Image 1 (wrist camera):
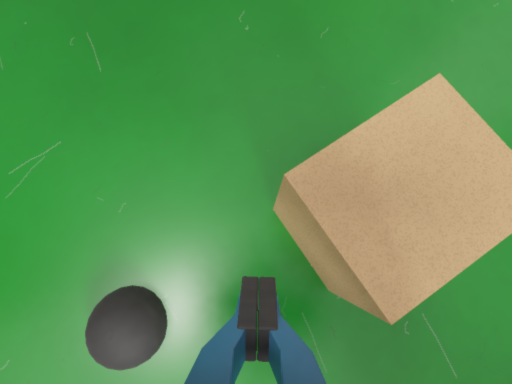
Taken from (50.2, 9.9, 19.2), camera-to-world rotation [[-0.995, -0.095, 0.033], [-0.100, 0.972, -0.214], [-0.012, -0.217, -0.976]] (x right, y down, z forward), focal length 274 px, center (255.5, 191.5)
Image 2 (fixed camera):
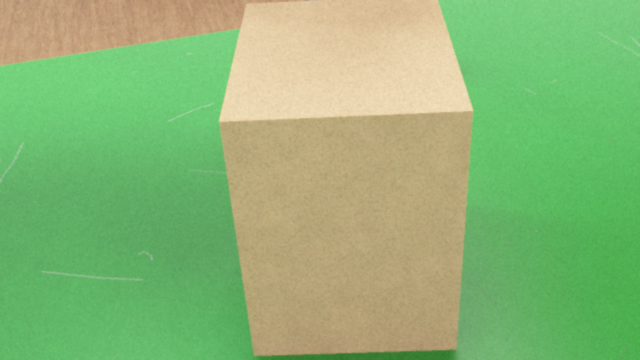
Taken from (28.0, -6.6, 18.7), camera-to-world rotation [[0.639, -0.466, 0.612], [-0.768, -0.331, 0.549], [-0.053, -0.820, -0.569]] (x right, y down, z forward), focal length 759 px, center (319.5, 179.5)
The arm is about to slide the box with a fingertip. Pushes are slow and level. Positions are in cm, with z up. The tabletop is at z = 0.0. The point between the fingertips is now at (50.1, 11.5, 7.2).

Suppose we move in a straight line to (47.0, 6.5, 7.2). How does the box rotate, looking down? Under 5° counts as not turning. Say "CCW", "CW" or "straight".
CW

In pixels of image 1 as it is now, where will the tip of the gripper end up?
(337, 184)

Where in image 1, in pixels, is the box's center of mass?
(372, 205)
